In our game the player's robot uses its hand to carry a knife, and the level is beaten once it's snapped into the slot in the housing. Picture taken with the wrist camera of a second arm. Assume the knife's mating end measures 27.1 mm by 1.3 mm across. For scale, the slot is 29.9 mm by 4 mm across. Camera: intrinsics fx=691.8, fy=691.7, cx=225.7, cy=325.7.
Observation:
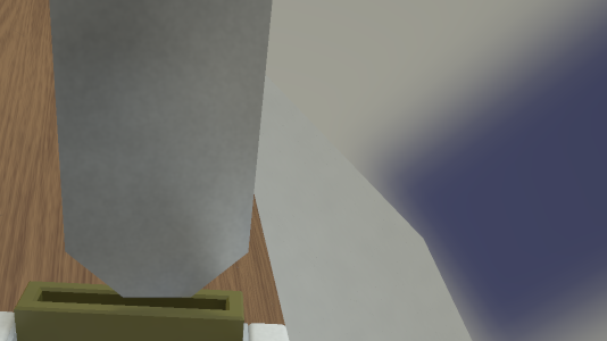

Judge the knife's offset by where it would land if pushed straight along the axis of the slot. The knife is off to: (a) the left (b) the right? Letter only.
b
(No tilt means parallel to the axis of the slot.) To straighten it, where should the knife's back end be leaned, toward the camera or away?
It should be leaned away from the camera.
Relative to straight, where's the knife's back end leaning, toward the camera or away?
It's leaning toward the camera.
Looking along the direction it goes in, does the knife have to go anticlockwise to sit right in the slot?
No
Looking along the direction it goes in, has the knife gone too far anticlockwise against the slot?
Yes
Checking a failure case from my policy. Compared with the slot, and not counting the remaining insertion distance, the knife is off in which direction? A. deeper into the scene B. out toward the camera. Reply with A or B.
B
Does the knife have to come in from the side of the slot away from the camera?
No
